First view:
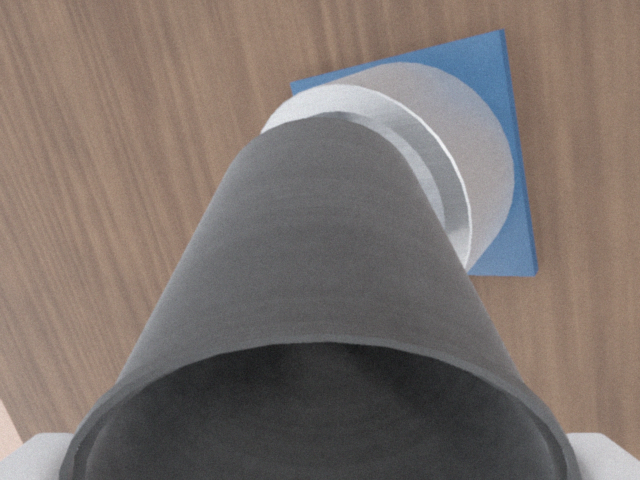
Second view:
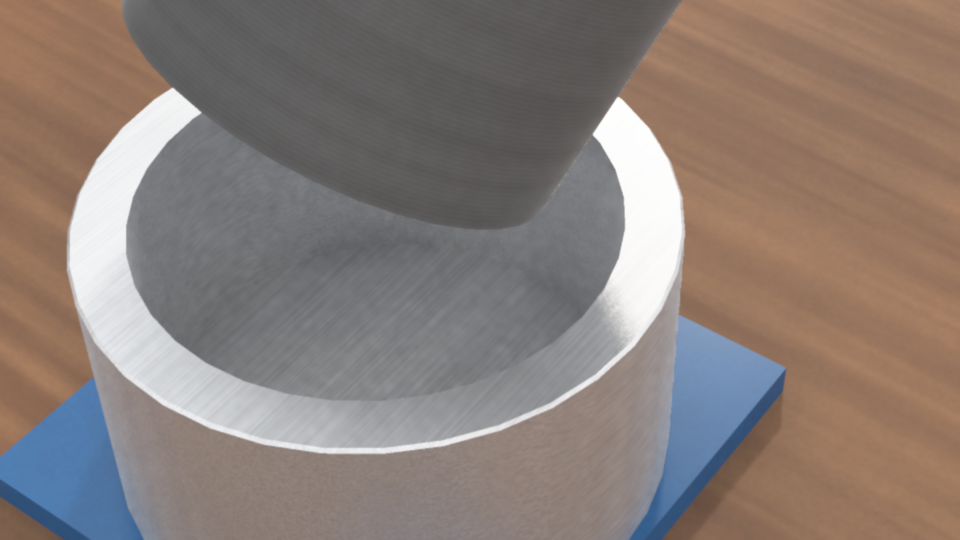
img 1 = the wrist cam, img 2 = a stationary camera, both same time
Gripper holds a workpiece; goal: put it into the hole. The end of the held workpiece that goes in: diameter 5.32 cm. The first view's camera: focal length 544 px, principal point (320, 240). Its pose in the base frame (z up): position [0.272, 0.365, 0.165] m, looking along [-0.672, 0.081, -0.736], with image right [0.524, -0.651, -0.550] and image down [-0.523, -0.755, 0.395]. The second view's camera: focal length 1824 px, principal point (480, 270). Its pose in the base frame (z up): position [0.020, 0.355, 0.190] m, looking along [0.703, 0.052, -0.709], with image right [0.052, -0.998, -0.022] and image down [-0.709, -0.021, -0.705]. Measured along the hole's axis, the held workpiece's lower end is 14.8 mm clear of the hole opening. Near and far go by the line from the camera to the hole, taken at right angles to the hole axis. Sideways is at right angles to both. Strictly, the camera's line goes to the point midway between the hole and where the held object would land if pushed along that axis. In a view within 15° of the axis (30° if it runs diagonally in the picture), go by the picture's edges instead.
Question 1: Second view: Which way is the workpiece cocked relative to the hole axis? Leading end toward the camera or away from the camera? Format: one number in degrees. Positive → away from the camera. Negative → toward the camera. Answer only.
-15

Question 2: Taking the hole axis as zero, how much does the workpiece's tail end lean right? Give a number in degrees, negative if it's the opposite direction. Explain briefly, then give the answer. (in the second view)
Leading end at (342, 91)
10 mm back along its center line: (380, 16)
If it were straight, that would be at (335, 20)
The difference has a component of 45.3 px right
At about 9.04 px/mm, that's 45.3 / 9.04 = 5.0 mm
Its tail end leans asin(5.0 / 10) = 30° that way, so its leading end points left
Final answer: +30

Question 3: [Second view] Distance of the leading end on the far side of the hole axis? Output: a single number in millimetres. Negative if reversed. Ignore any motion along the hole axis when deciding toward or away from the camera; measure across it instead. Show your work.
The second view: leading end at (342, 91), hole at (376, 211)
The first view: leading end at (320, 215), hole at (348, 213)
Let g be the gap along the axis, d the offset away from the second view's camera, and s the offset to the right in the second view
s ≈ -2.6 mm
In the second view it looks 14.0 mm out along the axis: 0.73 g + 0.68 d + 0.01 s = 14.0
In the first view it looks 6.3 mm out along the axis: 0.62 g - 0.75 d - 0.23 s = 6.3
Solving: g = 14.9 mm, d = 4.7 mm
Final answer: +4.7
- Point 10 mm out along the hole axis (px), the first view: (329, 226)
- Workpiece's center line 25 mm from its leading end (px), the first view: (320, 268)
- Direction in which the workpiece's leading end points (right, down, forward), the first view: [0.00, -0.52, 0.86]
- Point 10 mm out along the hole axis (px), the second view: (370, 148)
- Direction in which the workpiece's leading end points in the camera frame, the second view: [-0.46, 0.80, 0.40]
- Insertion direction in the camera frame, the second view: [0.02, 0.70, 0.71]
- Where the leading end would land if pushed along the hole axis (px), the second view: (351, 186)
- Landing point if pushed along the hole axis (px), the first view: (348, 196)

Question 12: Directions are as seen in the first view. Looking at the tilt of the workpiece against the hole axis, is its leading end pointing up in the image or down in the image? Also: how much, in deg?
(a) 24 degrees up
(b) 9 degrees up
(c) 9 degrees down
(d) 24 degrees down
a

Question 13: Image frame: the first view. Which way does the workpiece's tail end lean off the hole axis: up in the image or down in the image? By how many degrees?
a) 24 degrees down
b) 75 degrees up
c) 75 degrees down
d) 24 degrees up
a

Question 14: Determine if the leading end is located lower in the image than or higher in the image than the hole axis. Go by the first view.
Higher
